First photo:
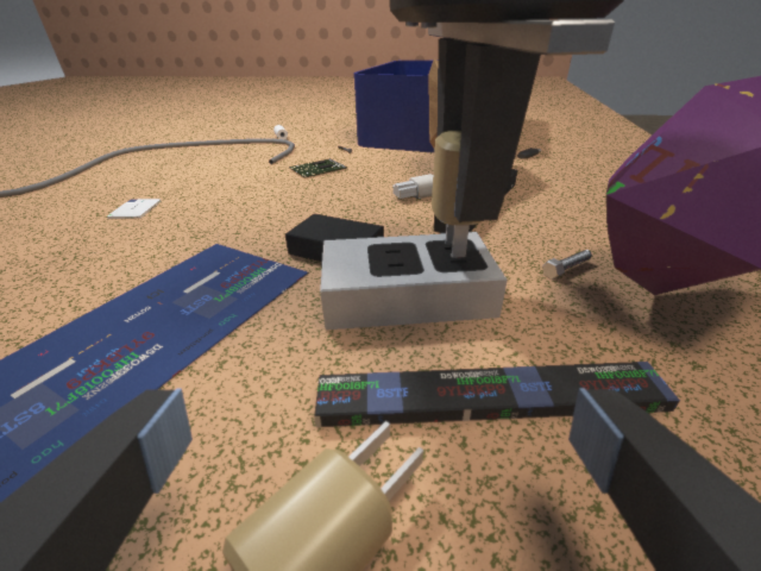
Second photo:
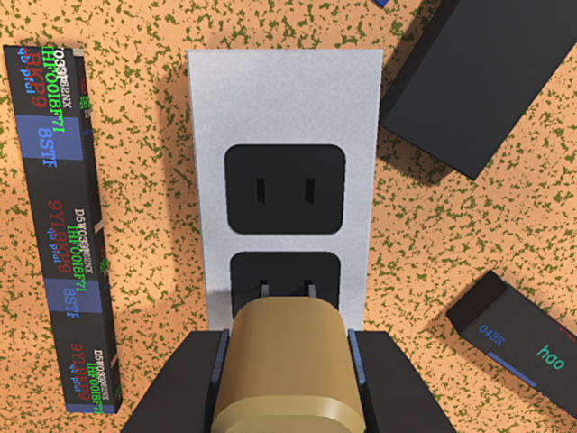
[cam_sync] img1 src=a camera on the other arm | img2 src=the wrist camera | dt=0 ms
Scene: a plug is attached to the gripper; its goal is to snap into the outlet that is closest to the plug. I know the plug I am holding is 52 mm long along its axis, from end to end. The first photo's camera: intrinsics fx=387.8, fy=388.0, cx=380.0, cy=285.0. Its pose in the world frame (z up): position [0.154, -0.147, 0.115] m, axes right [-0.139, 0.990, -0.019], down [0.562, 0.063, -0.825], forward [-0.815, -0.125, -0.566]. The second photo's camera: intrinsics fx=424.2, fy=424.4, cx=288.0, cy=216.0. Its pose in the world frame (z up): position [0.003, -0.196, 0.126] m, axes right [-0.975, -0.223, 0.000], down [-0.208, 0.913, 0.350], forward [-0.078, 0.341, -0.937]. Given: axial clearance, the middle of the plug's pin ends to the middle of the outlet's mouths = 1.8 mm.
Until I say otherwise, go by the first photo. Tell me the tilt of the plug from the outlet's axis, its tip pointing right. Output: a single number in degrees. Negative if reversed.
0
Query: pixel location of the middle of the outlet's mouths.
[455, 254]
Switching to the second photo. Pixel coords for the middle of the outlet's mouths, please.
[285, 291]
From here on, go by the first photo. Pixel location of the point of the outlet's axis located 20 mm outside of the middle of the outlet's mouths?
[459, 215]
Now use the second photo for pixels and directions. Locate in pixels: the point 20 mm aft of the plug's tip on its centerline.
[288, 339]
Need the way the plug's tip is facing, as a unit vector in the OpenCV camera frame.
[0.00, -0.35, 0.94]
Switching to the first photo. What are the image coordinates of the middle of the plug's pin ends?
[454, 250]
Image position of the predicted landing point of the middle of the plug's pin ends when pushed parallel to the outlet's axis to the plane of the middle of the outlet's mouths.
[454, 253]
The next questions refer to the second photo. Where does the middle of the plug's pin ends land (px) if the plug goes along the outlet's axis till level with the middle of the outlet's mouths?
[288, 291]
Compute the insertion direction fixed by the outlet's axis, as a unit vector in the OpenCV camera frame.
[0.00, -0.35, 0.94]
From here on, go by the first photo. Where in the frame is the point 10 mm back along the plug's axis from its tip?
[456, 231]
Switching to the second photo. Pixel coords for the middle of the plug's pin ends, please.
[288, 294]
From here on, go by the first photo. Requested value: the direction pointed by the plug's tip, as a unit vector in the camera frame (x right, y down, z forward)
[0.02, 0.82, 0.57]
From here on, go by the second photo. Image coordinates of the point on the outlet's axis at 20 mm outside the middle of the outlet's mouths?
[284, 334]
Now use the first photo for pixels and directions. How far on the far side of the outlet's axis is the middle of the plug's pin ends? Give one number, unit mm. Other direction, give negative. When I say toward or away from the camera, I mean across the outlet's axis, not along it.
1
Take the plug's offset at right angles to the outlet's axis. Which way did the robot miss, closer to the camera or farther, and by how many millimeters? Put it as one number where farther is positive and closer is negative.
+1 mm
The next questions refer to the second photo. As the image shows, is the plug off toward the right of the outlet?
Yes
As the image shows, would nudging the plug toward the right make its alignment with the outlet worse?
Yes
